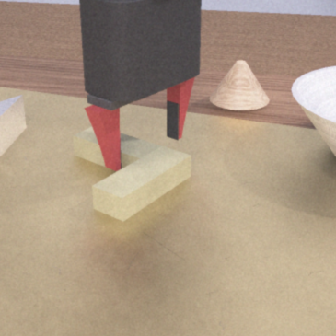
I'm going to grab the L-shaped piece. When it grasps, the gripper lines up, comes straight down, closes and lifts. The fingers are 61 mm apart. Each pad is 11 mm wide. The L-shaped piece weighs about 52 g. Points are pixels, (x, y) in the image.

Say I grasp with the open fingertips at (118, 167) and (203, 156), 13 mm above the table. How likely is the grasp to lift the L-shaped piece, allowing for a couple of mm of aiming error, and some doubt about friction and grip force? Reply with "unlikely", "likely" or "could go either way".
likely
